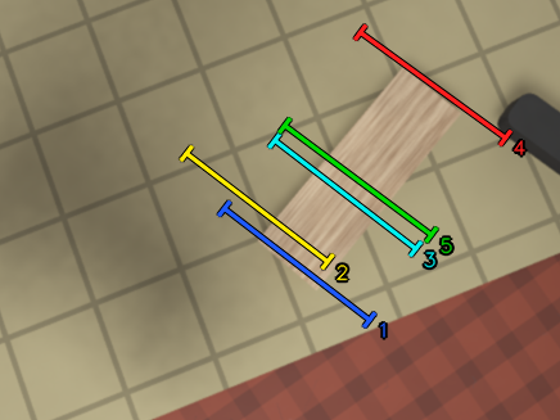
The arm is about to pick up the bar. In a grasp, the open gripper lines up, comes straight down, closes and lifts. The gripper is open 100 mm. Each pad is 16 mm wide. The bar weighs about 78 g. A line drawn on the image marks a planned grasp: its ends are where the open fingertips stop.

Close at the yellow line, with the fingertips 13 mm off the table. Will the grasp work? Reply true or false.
false
